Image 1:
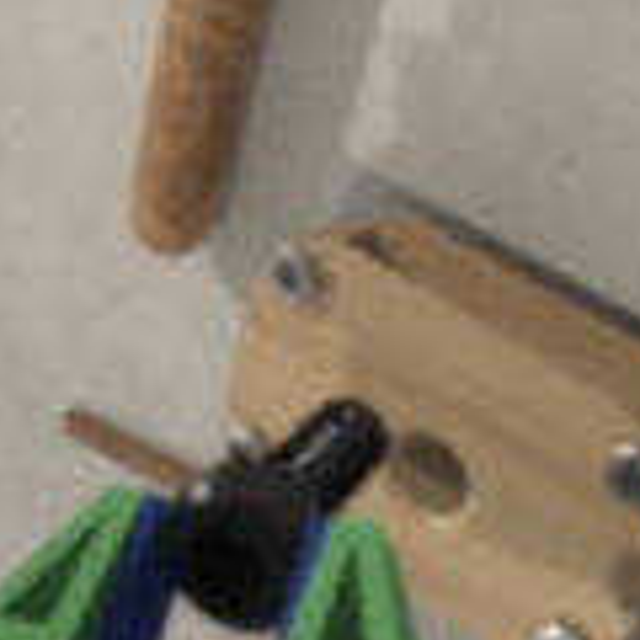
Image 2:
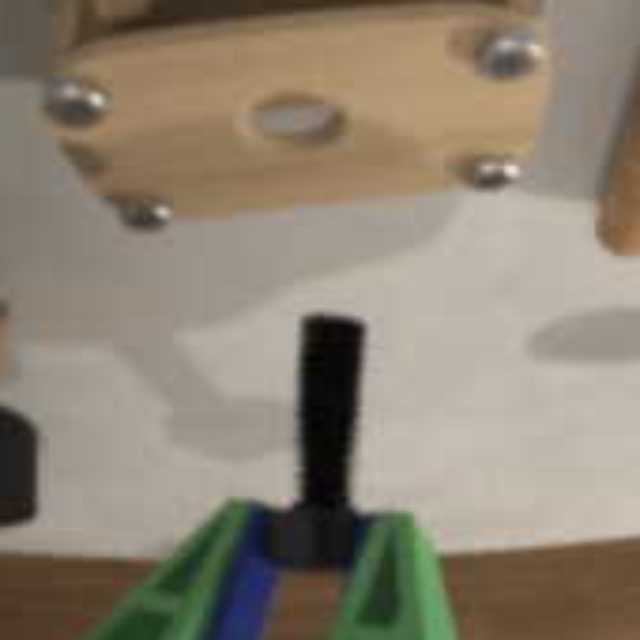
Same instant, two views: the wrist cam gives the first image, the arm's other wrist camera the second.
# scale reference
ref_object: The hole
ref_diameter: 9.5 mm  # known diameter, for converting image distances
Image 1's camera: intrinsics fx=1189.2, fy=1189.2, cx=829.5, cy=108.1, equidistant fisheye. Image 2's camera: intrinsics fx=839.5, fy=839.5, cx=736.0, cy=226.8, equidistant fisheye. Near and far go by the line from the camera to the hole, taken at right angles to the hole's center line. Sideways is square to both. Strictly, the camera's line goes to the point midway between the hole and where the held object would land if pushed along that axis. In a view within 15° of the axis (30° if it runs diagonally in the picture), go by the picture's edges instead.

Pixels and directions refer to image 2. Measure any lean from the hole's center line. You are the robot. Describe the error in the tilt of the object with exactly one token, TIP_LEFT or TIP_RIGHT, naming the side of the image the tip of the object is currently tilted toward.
TIP_RIGHT
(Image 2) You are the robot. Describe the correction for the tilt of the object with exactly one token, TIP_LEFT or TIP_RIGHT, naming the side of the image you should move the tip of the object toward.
TIP_LEFT
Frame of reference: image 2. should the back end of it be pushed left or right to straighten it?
right
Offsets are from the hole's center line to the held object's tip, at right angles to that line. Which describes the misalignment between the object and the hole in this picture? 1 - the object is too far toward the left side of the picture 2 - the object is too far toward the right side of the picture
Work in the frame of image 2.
2
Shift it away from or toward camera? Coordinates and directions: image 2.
Toward
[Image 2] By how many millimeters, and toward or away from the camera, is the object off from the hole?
12 mm away from the camera.
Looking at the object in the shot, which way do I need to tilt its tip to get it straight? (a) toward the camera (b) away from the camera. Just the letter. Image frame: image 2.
b
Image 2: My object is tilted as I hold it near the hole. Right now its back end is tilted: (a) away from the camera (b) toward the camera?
a
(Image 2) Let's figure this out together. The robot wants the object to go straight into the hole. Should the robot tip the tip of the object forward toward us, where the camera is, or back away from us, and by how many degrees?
Back away from us, 7 degrees.
